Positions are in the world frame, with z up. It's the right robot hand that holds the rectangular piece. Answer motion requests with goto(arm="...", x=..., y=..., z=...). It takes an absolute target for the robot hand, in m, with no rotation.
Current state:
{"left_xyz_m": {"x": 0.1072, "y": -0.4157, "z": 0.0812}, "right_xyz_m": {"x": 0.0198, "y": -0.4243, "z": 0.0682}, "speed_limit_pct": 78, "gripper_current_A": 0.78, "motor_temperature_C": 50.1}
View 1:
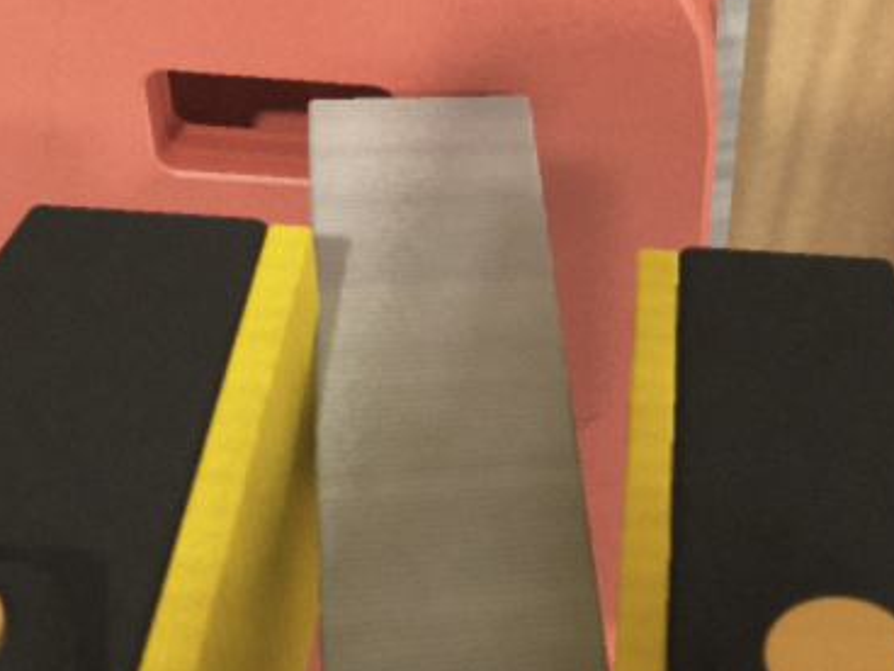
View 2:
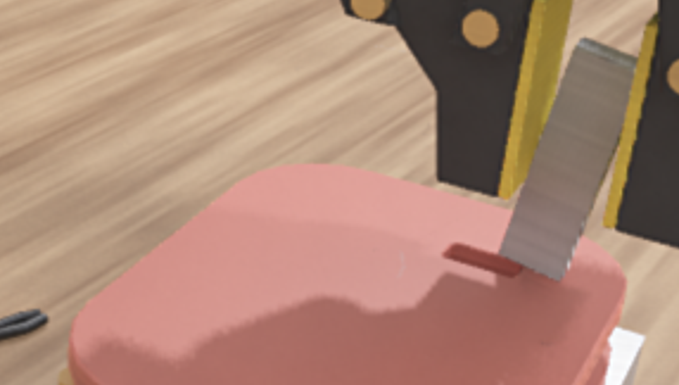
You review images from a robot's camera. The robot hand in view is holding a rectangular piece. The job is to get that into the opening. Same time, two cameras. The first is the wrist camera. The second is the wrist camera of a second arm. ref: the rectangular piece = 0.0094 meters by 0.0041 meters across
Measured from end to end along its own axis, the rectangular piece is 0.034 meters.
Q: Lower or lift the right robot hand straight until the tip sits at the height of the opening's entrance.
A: goto(arm="right", x=0.0198, y=-0.4243, z=0.0672)
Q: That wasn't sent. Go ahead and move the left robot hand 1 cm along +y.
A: goto(arm="left", x=0.1072, y=-0.4057, z=0.0812)
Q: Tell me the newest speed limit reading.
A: 78%
